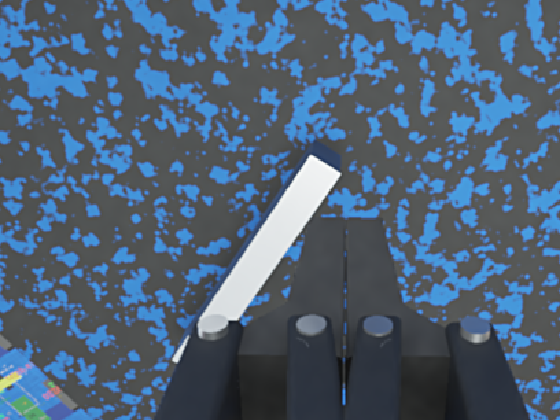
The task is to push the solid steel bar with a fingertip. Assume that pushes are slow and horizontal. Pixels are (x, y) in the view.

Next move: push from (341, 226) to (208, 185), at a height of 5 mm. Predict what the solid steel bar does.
It slides, and turns counterclockwise by about 45° (seen from above).
